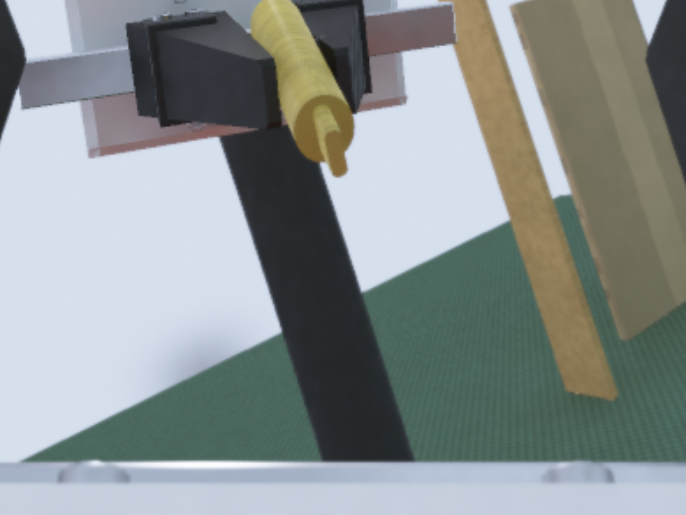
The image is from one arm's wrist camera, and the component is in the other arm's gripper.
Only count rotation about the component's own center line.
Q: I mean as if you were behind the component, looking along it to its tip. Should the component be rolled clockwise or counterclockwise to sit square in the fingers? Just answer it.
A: counterclockwise
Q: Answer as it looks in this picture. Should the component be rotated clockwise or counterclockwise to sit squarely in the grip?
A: clockwise
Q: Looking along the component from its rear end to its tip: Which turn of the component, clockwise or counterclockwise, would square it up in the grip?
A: counterclockwise
